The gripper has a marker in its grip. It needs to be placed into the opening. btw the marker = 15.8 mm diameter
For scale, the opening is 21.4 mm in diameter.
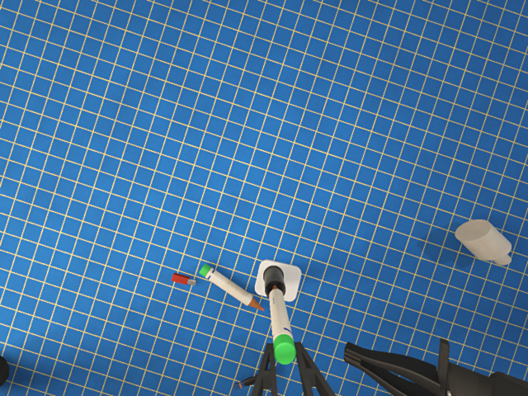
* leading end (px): (274, 285)
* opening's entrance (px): (275, 289)
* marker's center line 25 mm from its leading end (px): (276, 295)
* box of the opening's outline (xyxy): [266, 281, 283, 298]

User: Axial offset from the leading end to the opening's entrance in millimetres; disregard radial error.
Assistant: Unclear at this size: probably 0 to 24 mm. A closer look would help.
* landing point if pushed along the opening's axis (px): (274, 284)
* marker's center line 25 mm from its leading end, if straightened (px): (276, 295)

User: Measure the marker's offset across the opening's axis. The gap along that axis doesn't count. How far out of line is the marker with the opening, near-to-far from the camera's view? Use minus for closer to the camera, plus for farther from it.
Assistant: -6.2 mm

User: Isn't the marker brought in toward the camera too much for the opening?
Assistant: Yes
